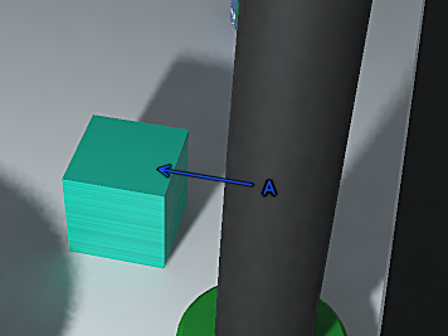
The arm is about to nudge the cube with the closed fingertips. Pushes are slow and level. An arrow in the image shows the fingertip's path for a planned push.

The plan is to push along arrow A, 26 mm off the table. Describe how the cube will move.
It slides, and turns counterclockwise by about 30° (seen from above).
